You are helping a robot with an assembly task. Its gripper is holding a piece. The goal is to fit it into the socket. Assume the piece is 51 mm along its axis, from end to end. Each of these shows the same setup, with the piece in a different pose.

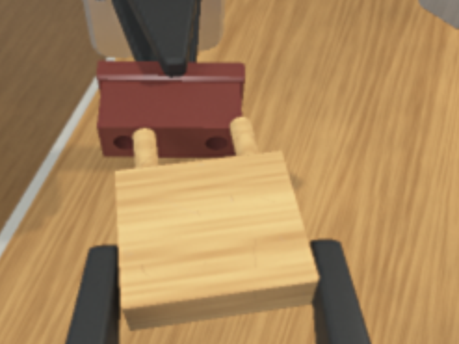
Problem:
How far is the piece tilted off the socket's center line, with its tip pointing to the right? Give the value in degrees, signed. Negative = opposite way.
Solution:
-7
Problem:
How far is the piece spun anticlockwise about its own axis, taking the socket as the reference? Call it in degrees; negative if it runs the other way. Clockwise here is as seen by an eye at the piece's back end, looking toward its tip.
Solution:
3
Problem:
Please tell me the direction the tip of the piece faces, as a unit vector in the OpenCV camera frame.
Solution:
[-0.15, -0.79, 0.60]

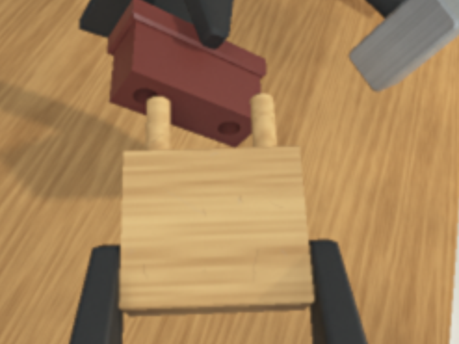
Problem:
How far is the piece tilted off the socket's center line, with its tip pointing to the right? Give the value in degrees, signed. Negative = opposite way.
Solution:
-1
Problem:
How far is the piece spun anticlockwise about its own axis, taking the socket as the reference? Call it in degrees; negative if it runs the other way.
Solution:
33
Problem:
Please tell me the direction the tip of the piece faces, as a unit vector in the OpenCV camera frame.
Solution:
[-0.04, -0.94, 0.34]

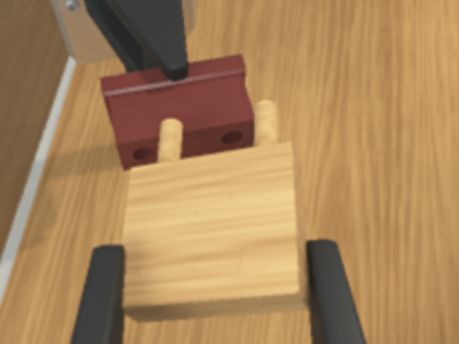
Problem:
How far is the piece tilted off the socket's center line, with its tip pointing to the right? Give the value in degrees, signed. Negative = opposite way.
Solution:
14
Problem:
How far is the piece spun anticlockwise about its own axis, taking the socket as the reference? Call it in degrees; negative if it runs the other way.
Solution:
19
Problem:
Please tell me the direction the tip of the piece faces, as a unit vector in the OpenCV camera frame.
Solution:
[0.03, -0.87, 0.50]

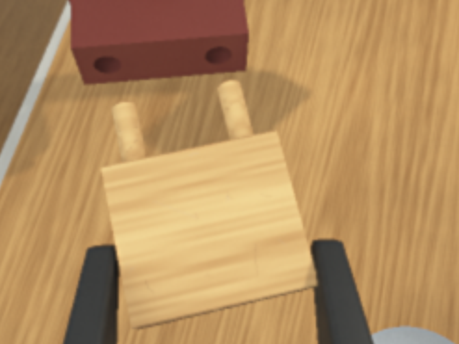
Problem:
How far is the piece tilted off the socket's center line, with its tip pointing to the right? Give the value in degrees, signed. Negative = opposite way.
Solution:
-7
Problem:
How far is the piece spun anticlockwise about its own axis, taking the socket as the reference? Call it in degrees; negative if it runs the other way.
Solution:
0
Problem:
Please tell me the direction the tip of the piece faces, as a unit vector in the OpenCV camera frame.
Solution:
[-0.23, -0.95, 0.23]

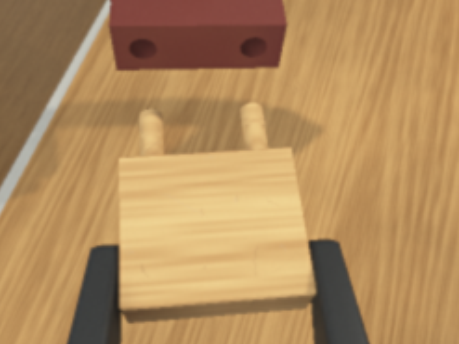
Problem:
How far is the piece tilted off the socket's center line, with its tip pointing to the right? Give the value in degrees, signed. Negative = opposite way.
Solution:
-2
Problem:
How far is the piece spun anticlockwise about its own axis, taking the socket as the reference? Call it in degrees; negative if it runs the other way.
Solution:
1
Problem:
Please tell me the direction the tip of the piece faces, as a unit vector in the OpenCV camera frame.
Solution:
[-0.09, -0.89, 0.46]

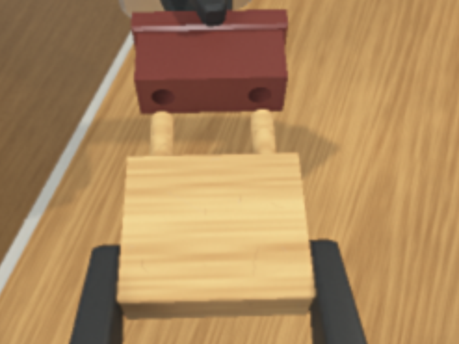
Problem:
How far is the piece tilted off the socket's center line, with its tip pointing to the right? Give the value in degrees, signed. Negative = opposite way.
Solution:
0
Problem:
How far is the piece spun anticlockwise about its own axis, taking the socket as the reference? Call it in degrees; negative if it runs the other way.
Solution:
0
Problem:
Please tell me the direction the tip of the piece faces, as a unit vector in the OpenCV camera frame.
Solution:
[-0.03, -0.86, 0.51]

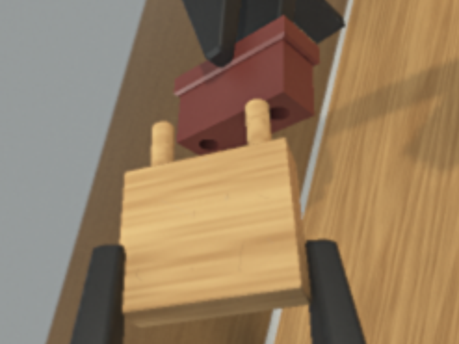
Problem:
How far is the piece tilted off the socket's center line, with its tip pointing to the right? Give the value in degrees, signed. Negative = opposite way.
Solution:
-4
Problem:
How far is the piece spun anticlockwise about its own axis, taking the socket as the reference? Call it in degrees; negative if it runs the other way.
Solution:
-24
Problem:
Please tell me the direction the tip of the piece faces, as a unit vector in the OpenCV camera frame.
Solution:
[-0.03, -0.86, 0.51]

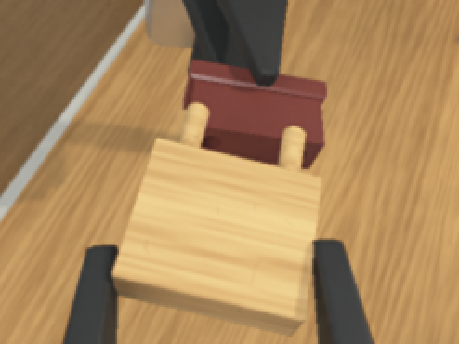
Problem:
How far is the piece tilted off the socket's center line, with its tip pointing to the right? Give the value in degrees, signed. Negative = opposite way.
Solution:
9
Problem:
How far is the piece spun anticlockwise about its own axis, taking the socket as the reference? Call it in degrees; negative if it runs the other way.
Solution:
4
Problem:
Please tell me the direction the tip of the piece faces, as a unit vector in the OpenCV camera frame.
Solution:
[0.19, -0.83, 0.52]
